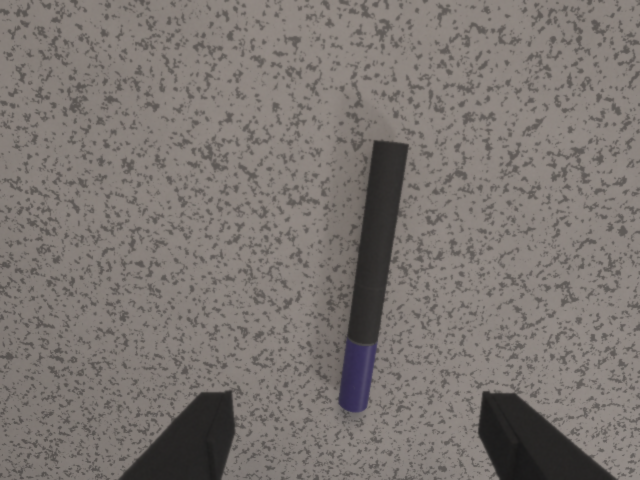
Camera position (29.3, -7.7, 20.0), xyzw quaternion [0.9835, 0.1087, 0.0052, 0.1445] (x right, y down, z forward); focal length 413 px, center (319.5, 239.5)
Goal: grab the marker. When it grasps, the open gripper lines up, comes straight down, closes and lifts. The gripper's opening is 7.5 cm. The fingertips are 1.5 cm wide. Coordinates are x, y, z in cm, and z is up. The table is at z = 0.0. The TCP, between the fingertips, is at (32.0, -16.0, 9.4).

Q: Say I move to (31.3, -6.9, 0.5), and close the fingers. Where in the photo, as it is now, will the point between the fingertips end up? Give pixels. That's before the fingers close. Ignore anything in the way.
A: (375, 106)

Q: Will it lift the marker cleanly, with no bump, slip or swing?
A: No.
